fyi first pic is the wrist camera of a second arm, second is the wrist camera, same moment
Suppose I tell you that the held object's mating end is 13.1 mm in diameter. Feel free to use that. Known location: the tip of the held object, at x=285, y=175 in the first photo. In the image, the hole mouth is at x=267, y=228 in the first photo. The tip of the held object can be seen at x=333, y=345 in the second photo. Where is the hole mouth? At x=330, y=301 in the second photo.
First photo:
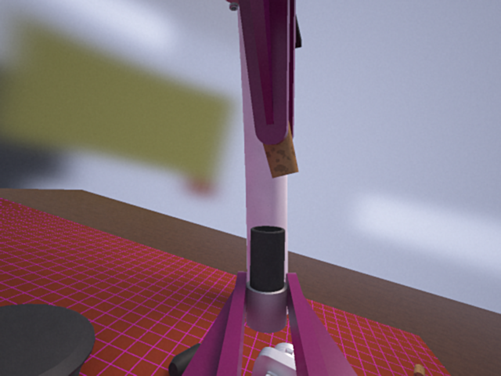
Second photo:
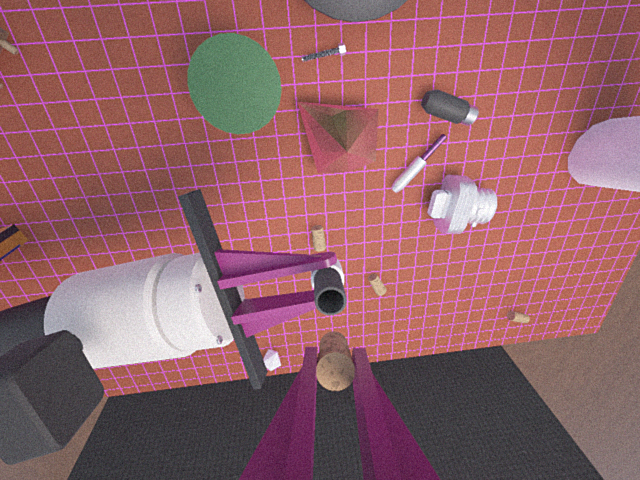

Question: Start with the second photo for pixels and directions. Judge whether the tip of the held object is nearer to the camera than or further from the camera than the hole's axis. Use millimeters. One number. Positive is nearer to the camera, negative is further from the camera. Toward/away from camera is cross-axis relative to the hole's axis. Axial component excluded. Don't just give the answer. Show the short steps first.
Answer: The second photo: tip at x=333, y=345, hole at x=330, y=301
The first photo: tip at x=285, y=175, hole at x=267, y=228
Let g be the gap along the axis, d the offset away from the second photo's camera, and s the offset to the right in the second photo
s ≈ -1.5 mm
In the second photo it looks 18.4 mm out along the axis: 0.47 g + 0.88 d + 0.01 s = 18.4
In the first photo it looks 24.0 mm out along the axis: 0.98 g - 0.02 d + 0.19 s = 24.0
Solving: g = 24.9 mm, d = 7.6 mm
Answer: -7.6
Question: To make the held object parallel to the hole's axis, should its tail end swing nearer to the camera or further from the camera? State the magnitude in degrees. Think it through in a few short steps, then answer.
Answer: Tip at x=333, y=345
20 mm back along its center line: x=335, y=365
If it were straight, that would be at x=337, y=377
The difference has a component of 11.1 px nearer to the camera
At about 2.24 px/mm, that's 11.1 / 2.24 = 5.0 mm
Its tail end leans asin(5.0 / 20) = 14° that way, so its tip points further from the camera
Answer: Further, 14°
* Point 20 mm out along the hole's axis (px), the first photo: x=268, y=185
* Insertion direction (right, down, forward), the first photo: [-0.02, 1.00, 0.04]
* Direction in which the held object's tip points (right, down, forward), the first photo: [0.23, 0.97, 0.02]
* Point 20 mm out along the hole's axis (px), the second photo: x=334, y=323
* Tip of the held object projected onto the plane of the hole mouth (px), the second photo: x=329, y=315
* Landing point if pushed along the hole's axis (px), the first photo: x=284, y=230
